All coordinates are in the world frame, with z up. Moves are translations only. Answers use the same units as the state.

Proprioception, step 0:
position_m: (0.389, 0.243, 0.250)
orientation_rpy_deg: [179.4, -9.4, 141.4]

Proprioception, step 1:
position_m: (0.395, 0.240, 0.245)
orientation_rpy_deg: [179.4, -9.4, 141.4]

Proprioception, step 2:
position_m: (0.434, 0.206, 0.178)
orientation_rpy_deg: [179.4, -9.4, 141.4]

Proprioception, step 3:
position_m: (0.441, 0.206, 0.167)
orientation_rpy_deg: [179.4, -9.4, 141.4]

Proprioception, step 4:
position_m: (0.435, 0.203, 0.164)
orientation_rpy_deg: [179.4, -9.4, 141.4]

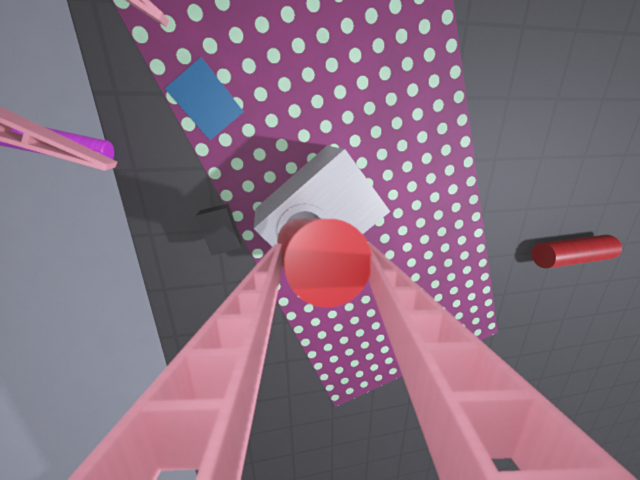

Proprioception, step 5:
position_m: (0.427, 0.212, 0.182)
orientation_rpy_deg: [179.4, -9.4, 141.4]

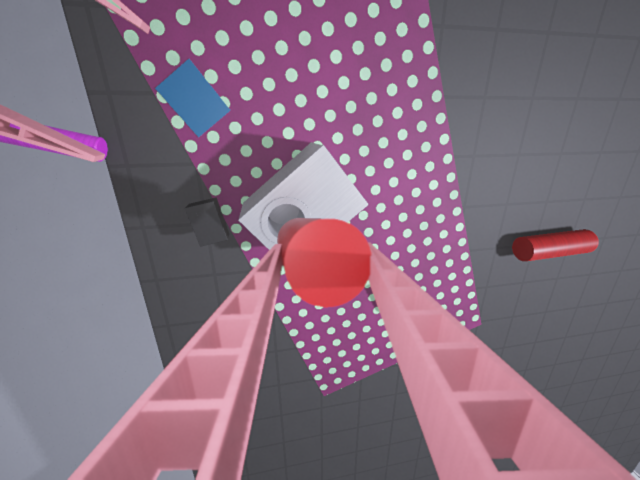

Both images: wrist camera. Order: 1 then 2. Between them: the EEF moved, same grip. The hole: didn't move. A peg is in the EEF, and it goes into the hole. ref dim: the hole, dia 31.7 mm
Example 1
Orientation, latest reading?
[179.4, -9.4, 141.4]
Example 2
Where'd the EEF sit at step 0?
(0.389, 0.243, 0.250)
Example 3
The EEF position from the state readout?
(0.427, 0.212, 0.182)
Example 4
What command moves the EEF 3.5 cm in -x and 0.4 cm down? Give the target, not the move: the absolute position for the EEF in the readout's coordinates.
(0.392, 0.212, 0.178)
